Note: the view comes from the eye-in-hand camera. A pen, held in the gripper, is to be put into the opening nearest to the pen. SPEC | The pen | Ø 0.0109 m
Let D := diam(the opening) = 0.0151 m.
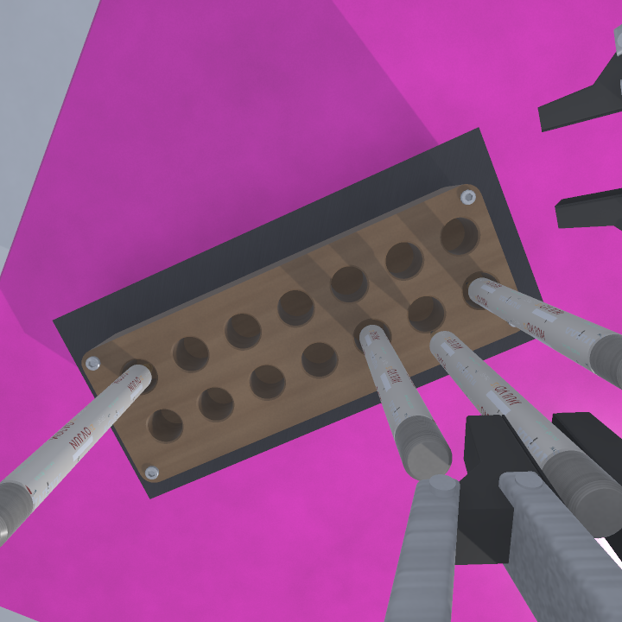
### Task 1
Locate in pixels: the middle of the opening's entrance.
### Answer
(426, 314)

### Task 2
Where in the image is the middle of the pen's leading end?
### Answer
(432, 332)

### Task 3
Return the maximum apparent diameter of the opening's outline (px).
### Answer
37 px

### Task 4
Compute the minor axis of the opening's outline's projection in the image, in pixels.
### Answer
35 px

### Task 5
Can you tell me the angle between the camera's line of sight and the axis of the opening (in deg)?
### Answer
16 deg

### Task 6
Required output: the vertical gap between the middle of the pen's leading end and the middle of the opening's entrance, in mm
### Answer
4.6 mm

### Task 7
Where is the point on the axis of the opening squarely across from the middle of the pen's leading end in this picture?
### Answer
(428, 316)

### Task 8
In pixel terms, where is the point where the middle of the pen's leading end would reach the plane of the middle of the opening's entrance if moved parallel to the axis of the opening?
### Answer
(429, 329)

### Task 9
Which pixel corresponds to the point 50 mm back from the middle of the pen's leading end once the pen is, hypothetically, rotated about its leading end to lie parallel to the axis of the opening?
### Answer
(465, 368)

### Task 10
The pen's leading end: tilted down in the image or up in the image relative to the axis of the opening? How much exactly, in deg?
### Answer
0 deg

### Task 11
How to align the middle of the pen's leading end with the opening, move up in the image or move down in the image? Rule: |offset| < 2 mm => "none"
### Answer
up
